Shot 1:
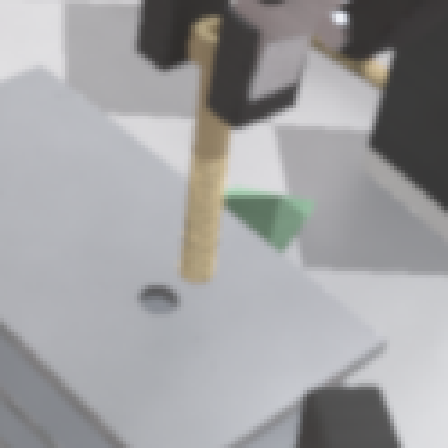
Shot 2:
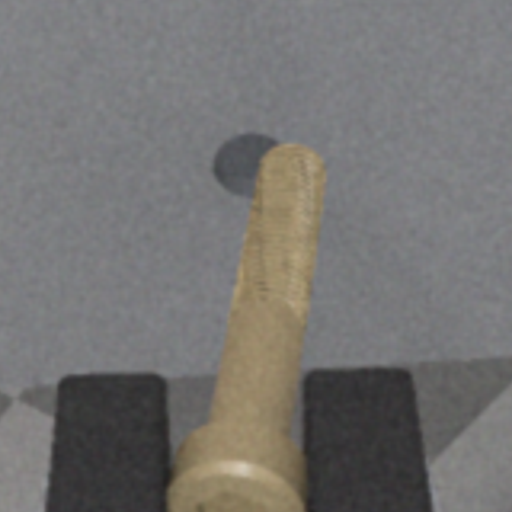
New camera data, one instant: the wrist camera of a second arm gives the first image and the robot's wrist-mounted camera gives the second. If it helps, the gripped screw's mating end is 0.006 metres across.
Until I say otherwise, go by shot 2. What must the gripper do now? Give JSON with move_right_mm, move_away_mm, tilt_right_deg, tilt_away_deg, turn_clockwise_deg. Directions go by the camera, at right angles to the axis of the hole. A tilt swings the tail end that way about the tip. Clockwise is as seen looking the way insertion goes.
{"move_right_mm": -3.7, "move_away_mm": 3.8, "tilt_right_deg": 7, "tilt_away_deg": 3, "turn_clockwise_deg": 0}
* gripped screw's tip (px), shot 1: [196, 273]
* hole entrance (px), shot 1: [158, 299]
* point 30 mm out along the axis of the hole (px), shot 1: [183, 161]
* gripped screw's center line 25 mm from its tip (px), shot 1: [211, 142]
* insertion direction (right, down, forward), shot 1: [-0.02, 0.74, 0.68]
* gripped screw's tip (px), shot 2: [293, 171]
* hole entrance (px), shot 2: [251, 165]
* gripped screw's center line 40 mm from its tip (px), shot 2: [240, 478]
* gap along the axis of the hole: 6.9 mm
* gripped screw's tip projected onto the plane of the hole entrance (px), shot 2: [289, 128]
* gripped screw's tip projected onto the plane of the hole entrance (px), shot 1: [189, 303]
